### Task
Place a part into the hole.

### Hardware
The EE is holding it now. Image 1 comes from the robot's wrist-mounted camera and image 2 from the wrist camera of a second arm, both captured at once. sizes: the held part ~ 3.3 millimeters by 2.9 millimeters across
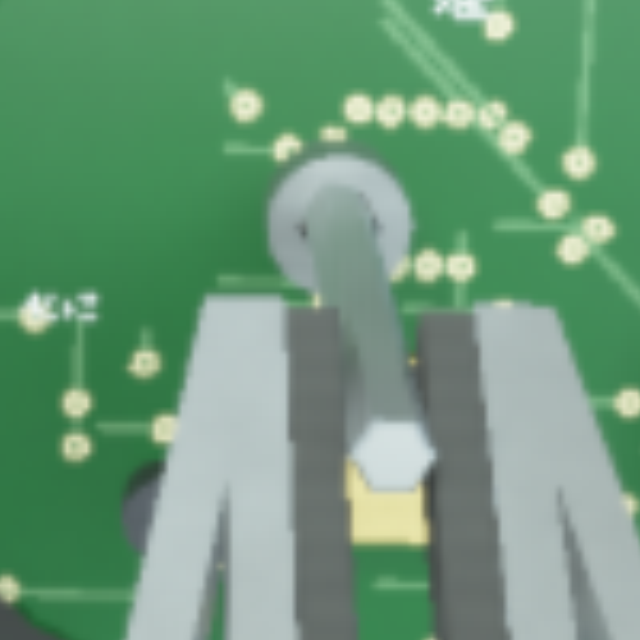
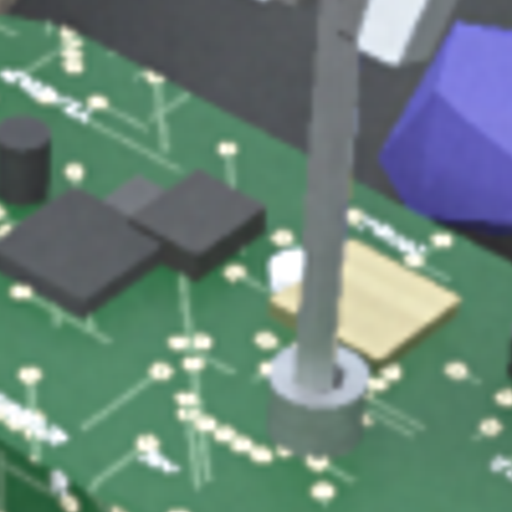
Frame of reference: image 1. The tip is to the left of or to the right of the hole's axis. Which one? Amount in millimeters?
0 mm
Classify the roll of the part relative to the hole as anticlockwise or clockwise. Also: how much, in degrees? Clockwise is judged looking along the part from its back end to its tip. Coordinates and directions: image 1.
1 deg anticlockwise
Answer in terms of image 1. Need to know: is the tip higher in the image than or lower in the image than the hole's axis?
higher
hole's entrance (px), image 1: (339, 227)
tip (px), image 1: (336, 211)
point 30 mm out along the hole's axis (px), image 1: (375, 383)
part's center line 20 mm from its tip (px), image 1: (358, 307)
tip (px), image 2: (314, 379)
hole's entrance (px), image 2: (319, 374)
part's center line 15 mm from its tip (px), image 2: (326, 214)
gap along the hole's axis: 0 mm
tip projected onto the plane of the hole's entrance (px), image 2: (313, 381)
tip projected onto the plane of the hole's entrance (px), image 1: (336, 210)
